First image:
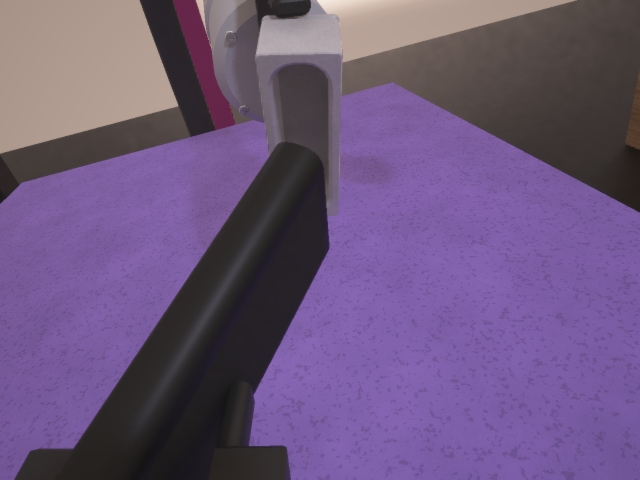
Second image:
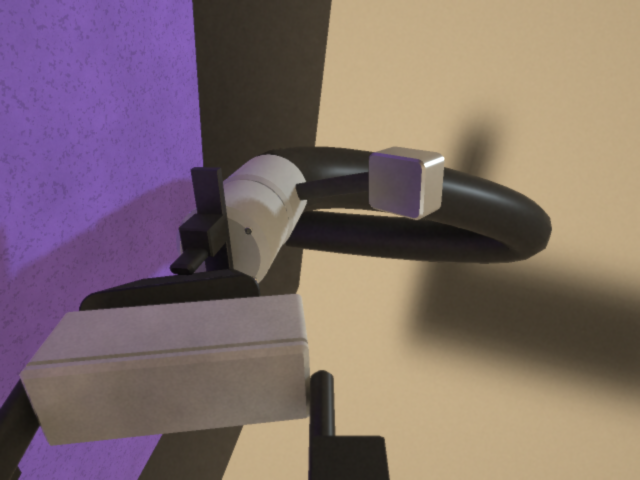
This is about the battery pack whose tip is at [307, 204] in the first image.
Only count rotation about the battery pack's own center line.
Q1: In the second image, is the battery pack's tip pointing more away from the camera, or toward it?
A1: toward
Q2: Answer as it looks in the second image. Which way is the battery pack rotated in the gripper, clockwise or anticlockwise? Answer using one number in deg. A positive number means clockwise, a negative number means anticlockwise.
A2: 2.4
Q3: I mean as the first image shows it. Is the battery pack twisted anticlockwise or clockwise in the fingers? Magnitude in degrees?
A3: anticlockwise, 2.4°
